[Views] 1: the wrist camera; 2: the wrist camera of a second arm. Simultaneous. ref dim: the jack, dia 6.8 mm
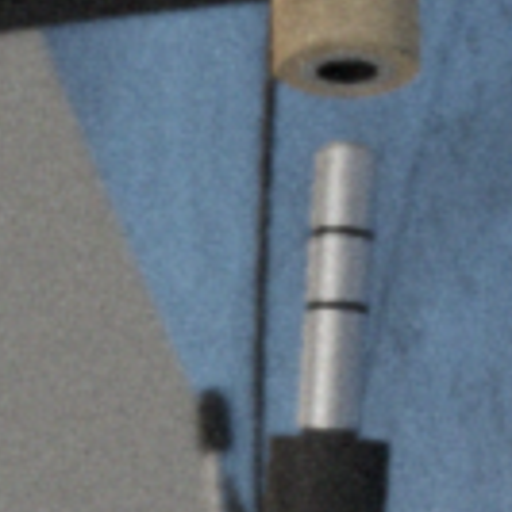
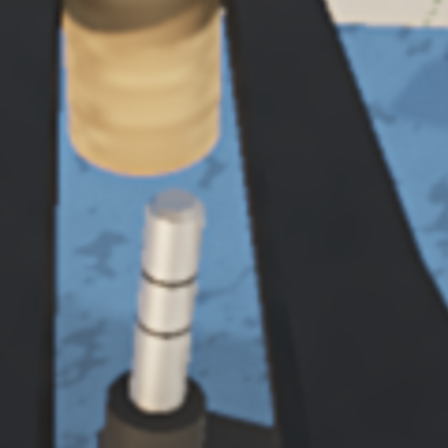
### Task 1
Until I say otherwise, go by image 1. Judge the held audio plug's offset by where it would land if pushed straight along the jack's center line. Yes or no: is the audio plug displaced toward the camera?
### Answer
Yes
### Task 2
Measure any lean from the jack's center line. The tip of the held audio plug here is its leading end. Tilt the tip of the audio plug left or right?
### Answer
Left
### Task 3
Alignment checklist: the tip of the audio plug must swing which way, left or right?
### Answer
left
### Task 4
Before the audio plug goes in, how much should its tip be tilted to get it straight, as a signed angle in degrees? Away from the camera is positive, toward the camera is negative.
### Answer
+5°
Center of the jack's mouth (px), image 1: (347, 71)
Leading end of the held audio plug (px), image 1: (348, 146)
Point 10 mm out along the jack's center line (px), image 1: (349, 159)
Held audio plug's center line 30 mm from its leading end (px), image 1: (329, 439)
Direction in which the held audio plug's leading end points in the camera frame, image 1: [0.06, -0.99, 0.10]
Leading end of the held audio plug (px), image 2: (176, 200)
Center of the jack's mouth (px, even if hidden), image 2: (144, 131)
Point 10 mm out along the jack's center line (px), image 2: (146, 202)
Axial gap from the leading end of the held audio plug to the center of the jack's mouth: 9.8 mm
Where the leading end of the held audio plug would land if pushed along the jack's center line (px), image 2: (175, 130)
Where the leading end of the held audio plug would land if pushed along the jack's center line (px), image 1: (347, 59)
